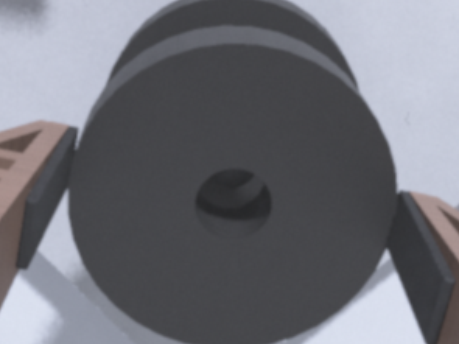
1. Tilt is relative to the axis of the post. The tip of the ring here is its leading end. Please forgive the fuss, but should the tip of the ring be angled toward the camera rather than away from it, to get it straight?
No
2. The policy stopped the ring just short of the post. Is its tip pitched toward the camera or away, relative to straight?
Its tip is pitched toward the camera.
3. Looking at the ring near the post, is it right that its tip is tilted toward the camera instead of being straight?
Yes
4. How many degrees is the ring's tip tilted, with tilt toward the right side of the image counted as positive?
-3°
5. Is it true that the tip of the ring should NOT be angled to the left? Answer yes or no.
yes
